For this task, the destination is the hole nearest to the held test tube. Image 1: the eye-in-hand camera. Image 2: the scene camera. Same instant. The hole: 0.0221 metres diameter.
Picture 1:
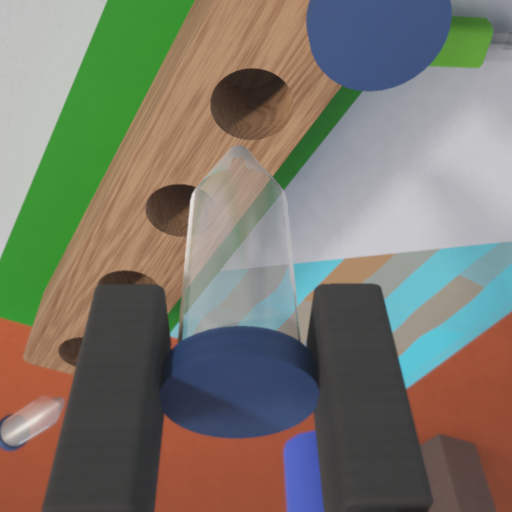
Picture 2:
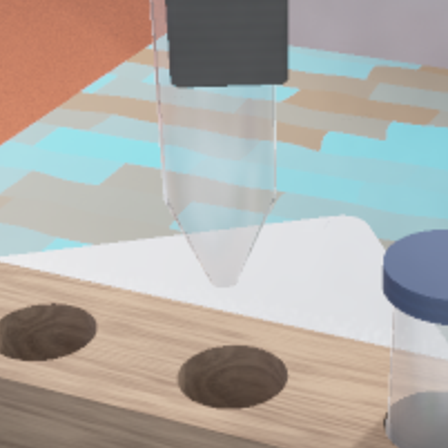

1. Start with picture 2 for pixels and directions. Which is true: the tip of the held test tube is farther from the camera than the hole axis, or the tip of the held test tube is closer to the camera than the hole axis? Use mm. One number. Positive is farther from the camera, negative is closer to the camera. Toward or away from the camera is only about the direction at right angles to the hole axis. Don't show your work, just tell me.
3.5

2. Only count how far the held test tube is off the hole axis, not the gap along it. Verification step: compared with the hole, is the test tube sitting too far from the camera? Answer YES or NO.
YES

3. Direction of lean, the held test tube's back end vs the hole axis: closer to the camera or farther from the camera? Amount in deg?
0.0°

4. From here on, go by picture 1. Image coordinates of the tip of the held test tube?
(238, 153)

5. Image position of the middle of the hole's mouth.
(251, 105)

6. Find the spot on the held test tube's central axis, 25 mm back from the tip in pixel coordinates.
(239, 227)

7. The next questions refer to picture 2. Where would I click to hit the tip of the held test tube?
(223, 280)

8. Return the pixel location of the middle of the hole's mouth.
(232, 375)

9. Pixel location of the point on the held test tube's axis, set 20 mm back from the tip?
(220, 187)

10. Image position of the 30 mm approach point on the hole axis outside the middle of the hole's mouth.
(227, 243)

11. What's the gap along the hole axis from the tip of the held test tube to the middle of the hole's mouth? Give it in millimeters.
20.0 mm

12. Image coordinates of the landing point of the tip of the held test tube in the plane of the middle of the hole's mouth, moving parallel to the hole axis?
(227, 366)

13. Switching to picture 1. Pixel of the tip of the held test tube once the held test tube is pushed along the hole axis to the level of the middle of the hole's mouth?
(238, 108)
